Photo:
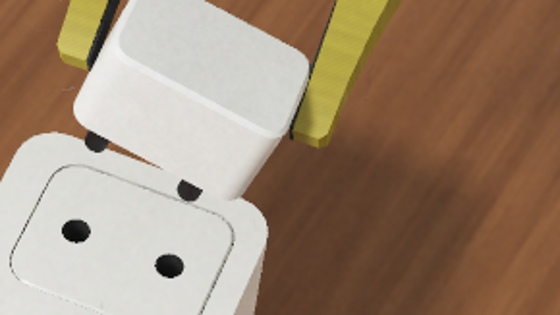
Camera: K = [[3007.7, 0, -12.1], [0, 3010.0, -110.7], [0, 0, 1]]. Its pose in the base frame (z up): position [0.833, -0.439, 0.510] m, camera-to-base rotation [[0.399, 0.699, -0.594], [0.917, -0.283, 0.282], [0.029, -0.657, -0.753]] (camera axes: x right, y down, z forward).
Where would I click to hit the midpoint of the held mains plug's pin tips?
(140, 168)
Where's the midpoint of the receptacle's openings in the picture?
(122, 248)
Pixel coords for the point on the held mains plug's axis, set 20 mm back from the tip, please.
(178, 110)
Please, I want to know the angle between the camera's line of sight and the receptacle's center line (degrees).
35
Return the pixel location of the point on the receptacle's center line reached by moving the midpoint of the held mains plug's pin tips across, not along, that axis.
(131, 164)
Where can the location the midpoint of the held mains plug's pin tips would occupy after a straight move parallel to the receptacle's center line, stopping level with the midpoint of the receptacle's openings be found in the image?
(131, 251)
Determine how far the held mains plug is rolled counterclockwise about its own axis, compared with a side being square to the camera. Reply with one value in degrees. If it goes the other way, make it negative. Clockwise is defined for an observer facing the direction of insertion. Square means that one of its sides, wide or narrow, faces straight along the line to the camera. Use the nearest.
6
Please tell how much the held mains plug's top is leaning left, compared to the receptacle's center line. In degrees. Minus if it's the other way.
-16
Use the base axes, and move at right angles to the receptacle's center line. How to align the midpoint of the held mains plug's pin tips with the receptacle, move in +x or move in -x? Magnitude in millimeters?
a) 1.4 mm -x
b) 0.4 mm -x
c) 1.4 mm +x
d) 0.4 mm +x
a
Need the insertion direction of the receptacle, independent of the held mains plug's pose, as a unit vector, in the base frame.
[0.00, 0.00, -1.00]
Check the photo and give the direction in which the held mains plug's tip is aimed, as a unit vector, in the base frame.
[-0.16, -0.22, -0.96]
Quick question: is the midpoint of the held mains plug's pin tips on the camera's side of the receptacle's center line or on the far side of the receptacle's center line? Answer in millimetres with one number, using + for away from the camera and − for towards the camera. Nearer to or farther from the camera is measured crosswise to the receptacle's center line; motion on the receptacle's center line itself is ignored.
-0.6
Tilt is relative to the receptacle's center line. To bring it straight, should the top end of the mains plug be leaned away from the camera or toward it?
Lean it 2 degrees away from the camera.
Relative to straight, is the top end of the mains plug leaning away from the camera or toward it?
It leans 2 degrees toward the camera.
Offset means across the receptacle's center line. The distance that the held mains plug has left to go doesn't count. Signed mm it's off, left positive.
-1.7 mm
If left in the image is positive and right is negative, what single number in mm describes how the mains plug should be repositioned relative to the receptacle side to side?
+1.7 mm
